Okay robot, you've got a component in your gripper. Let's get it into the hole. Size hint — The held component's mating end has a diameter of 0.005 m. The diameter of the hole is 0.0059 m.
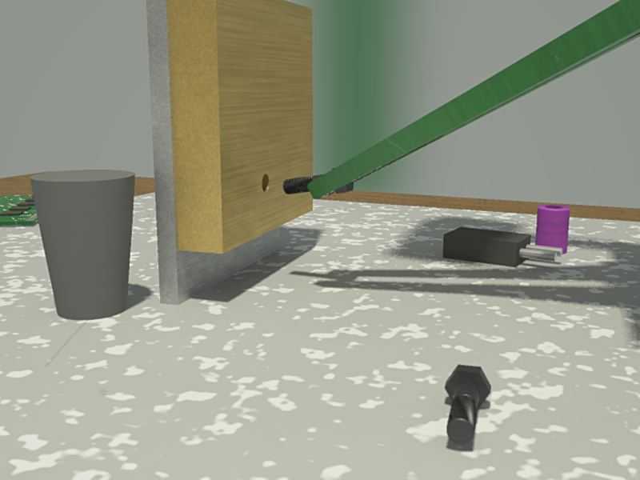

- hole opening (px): (265, 183)
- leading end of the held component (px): (286, 187)
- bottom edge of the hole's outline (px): (265, 192)
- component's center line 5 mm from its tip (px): (300, 185)
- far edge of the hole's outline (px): (269, 183)
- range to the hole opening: 23.3 cm
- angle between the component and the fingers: 21.4 degrees
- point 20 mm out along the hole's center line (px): (325, 185)
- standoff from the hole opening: 6.9 mm
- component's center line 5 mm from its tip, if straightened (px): (301, 187)
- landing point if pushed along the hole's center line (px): (266, 186)
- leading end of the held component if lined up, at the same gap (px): (285, 184)

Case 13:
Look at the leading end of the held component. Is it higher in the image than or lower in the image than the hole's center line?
lower

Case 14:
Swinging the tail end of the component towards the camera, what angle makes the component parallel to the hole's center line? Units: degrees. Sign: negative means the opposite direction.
-10.5

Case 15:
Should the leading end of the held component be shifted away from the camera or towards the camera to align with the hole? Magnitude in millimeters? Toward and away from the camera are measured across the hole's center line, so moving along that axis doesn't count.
towards, 0.9 mm
